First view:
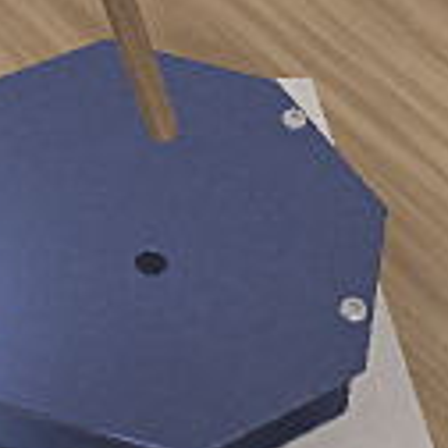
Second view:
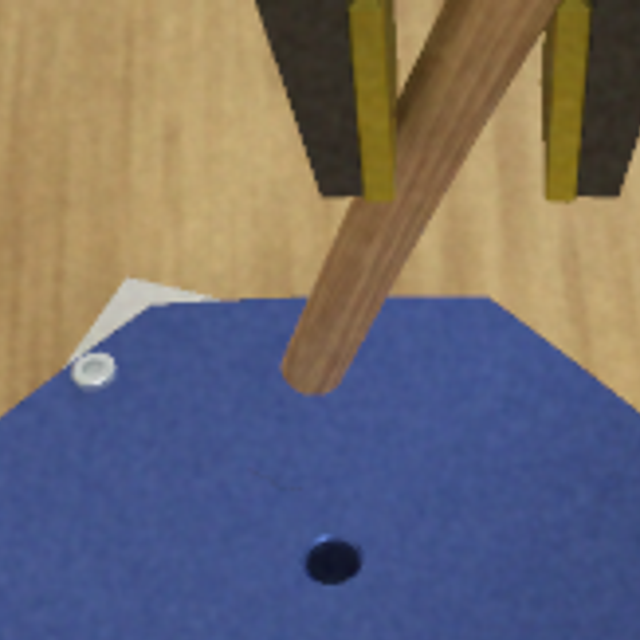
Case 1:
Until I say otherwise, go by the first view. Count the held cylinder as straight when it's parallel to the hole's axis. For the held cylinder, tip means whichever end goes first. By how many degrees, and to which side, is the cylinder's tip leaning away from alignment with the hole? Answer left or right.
22 degrees, right
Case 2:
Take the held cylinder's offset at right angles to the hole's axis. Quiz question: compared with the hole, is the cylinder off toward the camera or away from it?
Away from it
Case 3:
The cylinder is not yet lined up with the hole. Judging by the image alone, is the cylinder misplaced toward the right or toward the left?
Toward the left
